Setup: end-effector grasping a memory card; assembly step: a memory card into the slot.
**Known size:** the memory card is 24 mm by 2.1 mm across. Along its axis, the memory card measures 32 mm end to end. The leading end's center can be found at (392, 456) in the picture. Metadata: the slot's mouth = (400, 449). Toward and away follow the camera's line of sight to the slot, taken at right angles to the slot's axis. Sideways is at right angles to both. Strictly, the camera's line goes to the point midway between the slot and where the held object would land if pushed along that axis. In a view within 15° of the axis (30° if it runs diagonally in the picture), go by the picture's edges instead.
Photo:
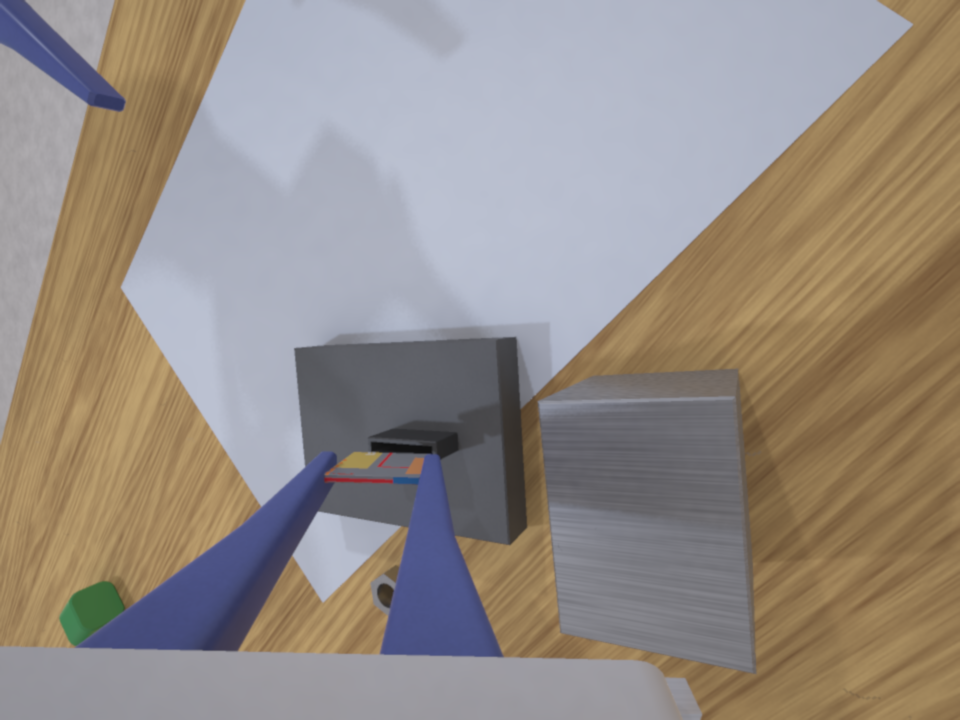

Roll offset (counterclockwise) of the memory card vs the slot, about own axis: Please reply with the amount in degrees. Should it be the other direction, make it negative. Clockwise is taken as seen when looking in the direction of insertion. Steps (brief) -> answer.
Across its leading end, its midline runs from (354, 455) to (430, 457)
Matched to the slot, that would run from (354, 458) to (430, 454)
So it's rolled about 4° clockwise
Answer: -4
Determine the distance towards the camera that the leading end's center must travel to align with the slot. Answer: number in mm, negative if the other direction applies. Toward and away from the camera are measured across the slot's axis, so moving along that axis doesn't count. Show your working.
Leading end at (392, 456), slot at (400, 449)
Gap along the axis ≈ 8.7 mm
Pushed straight in, it lands at (408, 449)
Its miss has a component of 7.4 px towards the camera
Scale that way ≈ 2.35 px/mm
Offset = 7.4 / 2.35 = 3.1 mm
Answer: -3.1
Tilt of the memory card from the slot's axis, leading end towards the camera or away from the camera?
Away
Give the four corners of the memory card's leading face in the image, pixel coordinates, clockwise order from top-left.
(354, 451), (430, 454), (430, 460), (353, 458)
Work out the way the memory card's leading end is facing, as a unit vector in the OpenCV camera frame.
[-0.02, 0.01, 1.00]
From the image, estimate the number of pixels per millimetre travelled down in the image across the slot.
3.0
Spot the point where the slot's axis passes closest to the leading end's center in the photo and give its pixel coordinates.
(383, 456)
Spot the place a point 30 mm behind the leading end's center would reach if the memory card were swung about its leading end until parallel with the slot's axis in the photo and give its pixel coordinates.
(320, 487)
